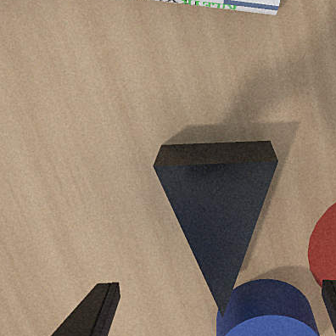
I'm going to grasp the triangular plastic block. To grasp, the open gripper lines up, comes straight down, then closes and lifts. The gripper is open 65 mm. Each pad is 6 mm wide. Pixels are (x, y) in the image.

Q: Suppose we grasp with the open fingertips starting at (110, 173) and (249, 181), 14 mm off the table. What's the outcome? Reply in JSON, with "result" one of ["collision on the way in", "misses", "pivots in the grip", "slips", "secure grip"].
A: {"result": "collision on the way in"}
